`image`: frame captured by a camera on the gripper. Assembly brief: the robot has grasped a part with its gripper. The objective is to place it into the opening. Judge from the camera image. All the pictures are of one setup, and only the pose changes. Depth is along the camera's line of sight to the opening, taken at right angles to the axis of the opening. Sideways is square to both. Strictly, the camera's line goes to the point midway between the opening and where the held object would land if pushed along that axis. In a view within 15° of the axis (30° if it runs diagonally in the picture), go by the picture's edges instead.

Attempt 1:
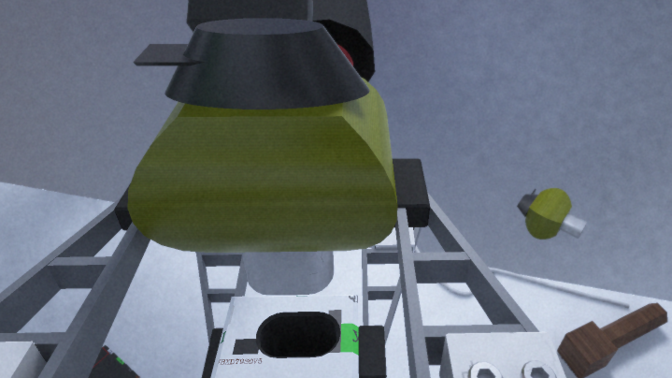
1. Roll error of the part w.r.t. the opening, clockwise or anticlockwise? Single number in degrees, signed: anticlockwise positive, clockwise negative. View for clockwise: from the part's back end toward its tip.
0.0
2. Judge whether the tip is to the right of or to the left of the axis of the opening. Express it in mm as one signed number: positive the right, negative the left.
0
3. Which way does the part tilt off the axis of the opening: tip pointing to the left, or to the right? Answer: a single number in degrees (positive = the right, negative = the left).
0.0
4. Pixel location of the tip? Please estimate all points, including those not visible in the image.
(291, 275)
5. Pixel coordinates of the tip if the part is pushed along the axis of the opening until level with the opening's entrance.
(298, 333)

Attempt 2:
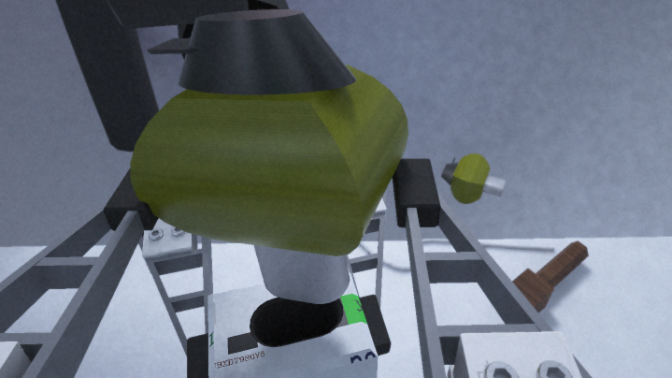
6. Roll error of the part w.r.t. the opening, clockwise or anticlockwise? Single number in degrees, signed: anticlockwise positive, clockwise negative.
-33.5
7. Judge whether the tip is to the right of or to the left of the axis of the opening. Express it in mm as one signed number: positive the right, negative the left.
+4
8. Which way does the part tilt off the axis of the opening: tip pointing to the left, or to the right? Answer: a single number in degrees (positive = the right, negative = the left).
+5.2
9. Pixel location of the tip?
(307, 282)
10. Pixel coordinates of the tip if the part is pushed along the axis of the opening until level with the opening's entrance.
(310, 309)

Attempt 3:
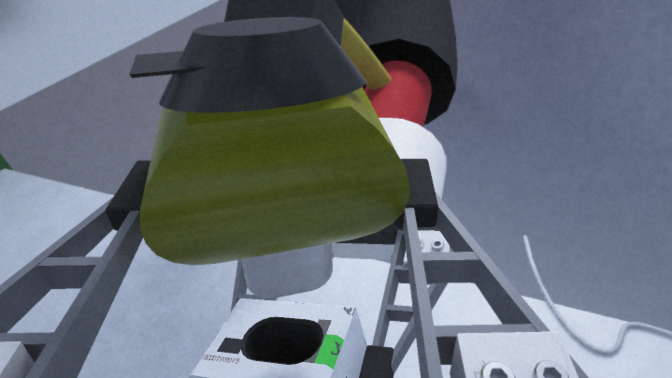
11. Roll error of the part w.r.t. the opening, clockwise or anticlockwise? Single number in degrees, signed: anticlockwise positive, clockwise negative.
+29.2
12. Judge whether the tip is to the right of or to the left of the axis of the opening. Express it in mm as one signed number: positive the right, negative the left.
+9
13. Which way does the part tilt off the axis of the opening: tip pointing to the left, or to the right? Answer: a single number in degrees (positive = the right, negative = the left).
-7.6
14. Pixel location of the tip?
(290, 275)
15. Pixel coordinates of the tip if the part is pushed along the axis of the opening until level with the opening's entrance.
(310, 331)

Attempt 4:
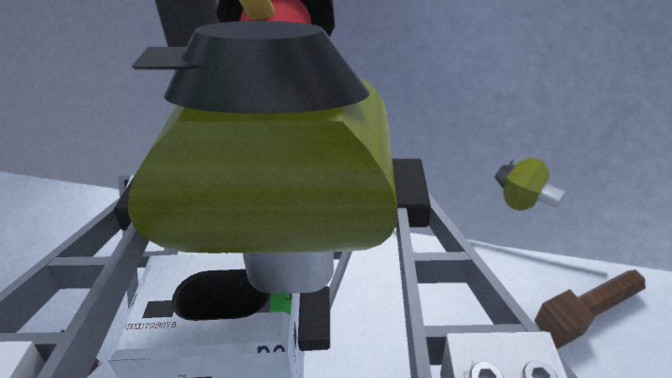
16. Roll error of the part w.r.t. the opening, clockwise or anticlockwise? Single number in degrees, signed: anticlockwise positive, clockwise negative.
-2.1
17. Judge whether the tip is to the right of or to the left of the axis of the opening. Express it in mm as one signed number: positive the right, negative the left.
+19
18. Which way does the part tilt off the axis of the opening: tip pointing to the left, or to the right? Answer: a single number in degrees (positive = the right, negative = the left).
0.0
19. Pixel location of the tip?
(291, 273)
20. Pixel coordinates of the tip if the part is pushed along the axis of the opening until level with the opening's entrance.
(291, 275)
